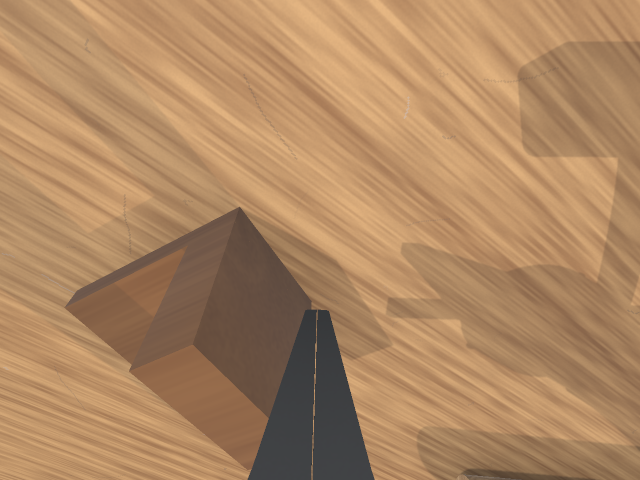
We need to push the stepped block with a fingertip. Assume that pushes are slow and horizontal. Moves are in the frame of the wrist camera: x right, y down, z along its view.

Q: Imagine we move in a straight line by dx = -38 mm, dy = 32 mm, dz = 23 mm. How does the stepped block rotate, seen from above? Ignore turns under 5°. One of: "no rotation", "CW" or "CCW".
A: no rotation

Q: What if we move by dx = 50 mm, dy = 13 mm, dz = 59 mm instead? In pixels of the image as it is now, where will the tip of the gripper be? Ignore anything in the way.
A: [441, 322]
